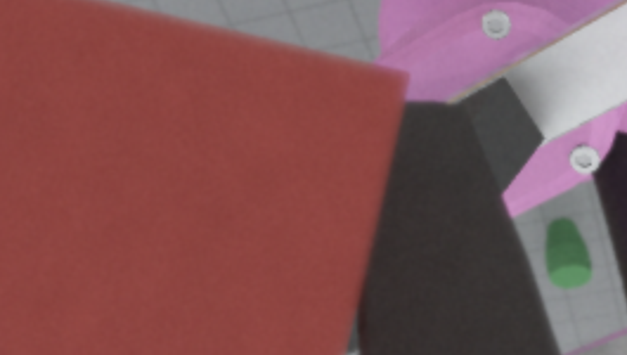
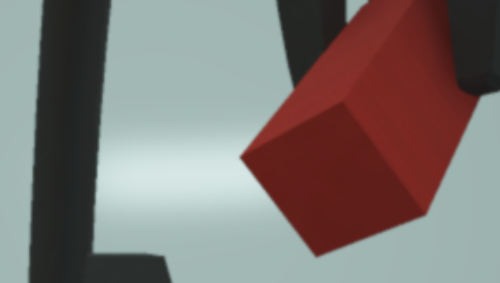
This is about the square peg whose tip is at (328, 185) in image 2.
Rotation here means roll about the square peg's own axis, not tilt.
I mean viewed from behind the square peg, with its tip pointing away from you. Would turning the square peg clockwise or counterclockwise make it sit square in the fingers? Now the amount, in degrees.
Counterclockwise, 13°

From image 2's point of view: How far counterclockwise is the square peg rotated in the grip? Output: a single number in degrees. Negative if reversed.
13
